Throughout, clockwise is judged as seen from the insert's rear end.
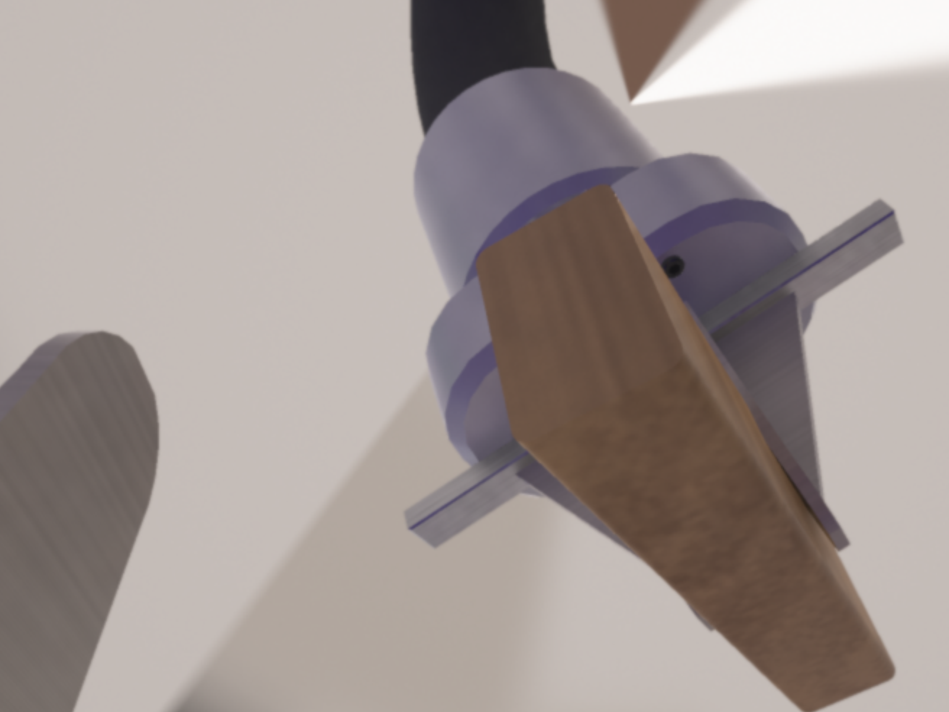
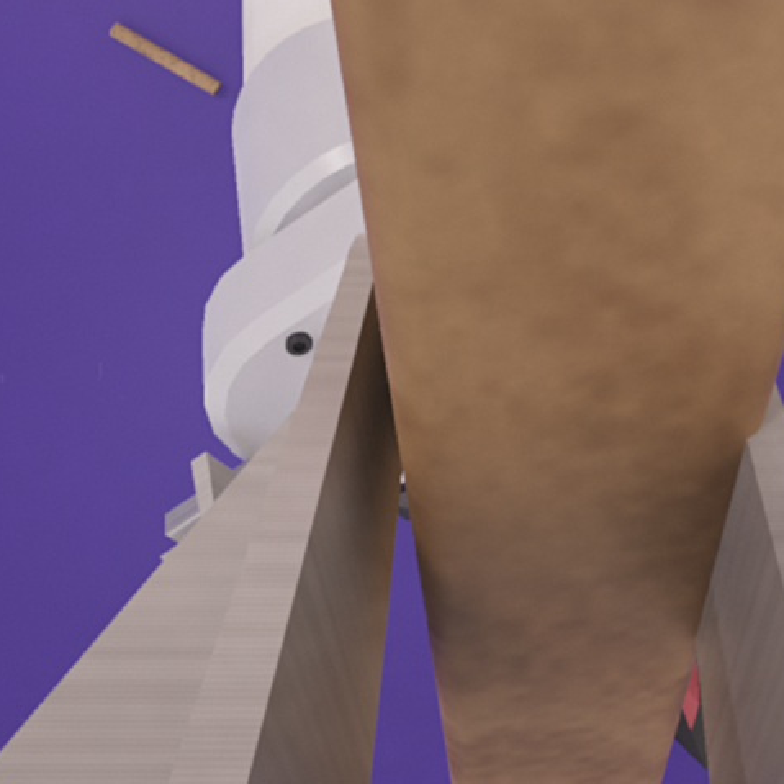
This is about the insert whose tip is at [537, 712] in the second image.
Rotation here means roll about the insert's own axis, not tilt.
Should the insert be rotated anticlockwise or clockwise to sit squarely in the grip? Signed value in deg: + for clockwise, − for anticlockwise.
8
